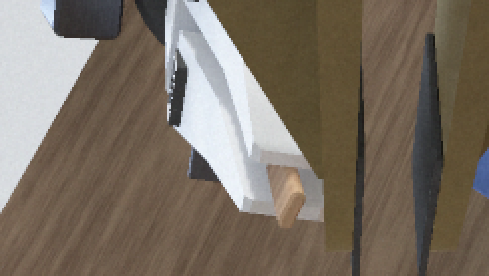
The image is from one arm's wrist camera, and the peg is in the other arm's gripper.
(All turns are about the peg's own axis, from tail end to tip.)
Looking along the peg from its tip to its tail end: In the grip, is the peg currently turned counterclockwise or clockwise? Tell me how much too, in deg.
Clockwise, 14°
